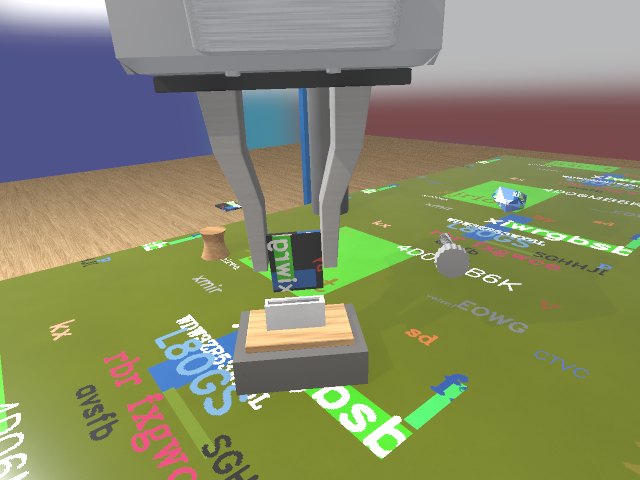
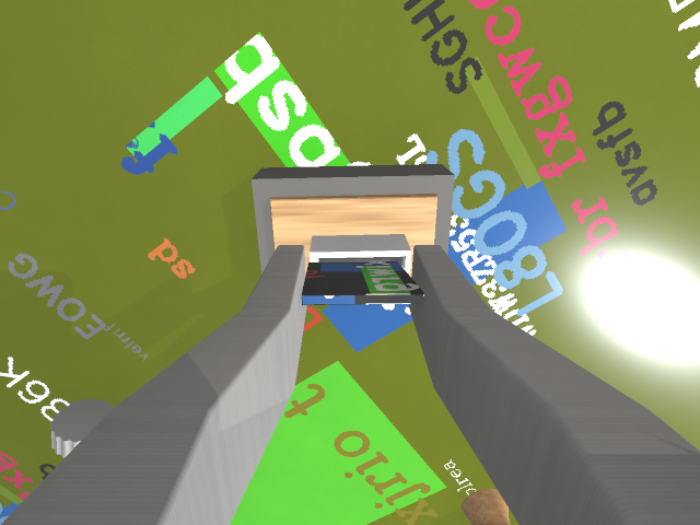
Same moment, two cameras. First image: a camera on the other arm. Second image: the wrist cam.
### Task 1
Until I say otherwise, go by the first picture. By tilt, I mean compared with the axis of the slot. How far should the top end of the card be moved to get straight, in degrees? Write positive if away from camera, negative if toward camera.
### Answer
+12°
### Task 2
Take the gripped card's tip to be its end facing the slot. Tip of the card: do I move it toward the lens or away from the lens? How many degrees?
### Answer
Toward the lens, 12°
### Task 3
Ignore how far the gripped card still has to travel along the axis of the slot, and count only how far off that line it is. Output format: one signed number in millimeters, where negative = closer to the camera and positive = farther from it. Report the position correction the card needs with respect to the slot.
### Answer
2.6
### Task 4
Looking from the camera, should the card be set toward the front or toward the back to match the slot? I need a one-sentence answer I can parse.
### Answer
It should be set toward the back.
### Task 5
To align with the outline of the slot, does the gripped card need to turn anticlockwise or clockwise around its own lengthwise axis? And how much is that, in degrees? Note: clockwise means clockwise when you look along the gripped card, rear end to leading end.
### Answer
1 deg anticlockwise
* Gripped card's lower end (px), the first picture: (298, 289)
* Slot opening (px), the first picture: (294, 300)
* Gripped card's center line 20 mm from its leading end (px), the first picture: (295, 255)
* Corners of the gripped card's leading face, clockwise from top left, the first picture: (273, 289), (323, 285), (323, 288), (273, 292)
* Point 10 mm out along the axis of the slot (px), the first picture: (293, 282)
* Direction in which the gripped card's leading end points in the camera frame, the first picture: [0.05, 0.84, 0.55]
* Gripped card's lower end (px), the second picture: (353, 265)
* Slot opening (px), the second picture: (360, 262)
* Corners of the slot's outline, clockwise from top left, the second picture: (317, 259), (403, 257), (402, 266), (317, 268)
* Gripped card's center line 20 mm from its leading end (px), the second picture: (358, 284)
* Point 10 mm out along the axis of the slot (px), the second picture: (362, 277)
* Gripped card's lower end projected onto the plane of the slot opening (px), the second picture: (352, 254)
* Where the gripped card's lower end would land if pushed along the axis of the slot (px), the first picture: (299, 303)
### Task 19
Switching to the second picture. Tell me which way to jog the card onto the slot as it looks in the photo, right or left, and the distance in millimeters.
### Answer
Right, 2.1 millimeters
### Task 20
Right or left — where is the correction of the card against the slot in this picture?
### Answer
Right
